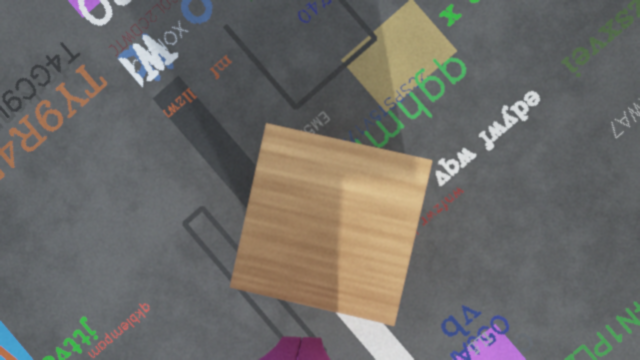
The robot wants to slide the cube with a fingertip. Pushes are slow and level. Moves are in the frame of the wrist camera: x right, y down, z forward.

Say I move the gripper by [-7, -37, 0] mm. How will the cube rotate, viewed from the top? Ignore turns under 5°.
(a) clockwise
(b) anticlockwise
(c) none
a
